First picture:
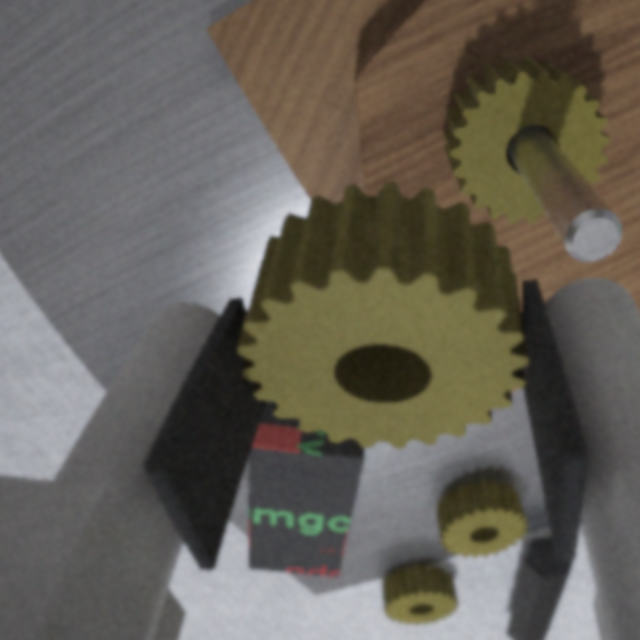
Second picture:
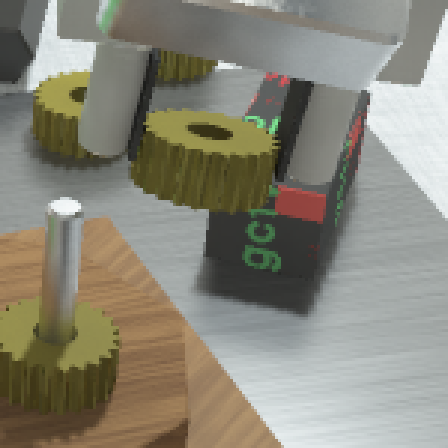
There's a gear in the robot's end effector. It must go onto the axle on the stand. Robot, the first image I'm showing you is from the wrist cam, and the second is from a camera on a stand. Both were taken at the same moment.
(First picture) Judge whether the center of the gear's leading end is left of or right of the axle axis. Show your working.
Leading end at (386, 288), axle at (596, 239)
Gap along the axis ≈ 8.1 mm
Pushed straight on, it lands at (384, 258)
Its miss has a component of 205.7 px left
Scale that way ≈ 6.69 px/mm
Offset = 205.7 / 6.69 = 30.7 mm
Answer: Left
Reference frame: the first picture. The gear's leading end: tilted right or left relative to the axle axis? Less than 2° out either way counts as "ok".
Right
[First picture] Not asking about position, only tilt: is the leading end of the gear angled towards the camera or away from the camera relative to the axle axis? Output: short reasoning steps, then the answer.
Leading end at (386, 288)
10 mm back along its center line: (383, 344)
If it were straight, that would be at (390, 332)
The difference has a component of 11.1 px away from the camera
At about 6.71 px/mm, that's 11.1 / 6.71 = 1.7 mm
Its back end leans asin(1.7 / 10) = 10° that way, so its leading end points towards the camera
Answer: Towards
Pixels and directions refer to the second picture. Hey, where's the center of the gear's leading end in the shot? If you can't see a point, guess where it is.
(197, 187)
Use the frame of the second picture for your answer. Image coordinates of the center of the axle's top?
(65, 206)
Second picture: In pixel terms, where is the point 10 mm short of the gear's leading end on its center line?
(205, 149)
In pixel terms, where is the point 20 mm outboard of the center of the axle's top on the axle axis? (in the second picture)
(71, 139)
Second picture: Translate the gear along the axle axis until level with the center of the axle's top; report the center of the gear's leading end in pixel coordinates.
(194, 214)
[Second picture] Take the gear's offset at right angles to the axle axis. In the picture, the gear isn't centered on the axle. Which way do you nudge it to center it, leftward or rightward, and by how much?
Leftward, 32.5 mm
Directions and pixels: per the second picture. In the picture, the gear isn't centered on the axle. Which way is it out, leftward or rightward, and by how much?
Rightward, 32.5 mm
